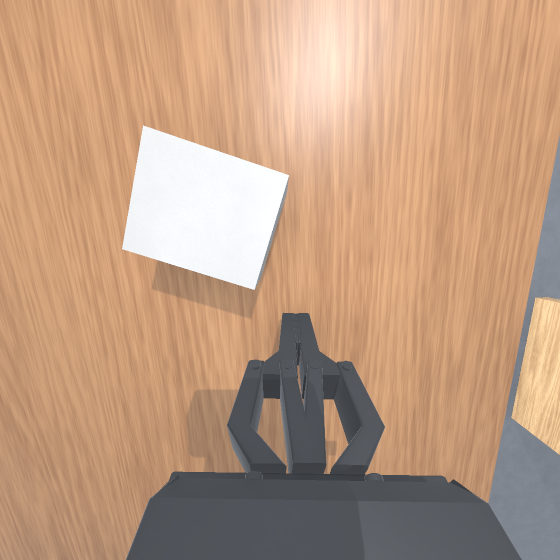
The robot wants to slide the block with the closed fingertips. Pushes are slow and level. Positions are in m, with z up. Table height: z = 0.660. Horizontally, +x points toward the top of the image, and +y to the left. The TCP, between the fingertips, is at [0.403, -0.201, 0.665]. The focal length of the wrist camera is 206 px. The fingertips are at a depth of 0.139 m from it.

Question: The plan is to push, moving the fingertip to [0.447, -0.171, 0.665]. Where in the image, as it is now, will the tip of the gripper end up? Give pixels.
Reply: [249, 260]

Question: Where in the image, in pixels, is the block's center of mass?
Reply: [214, 217]

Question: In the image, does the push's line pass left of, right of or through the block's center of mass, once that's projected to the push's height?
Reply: Through it

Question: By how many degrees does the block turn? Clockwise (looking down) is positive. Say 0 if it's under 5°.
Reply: 0
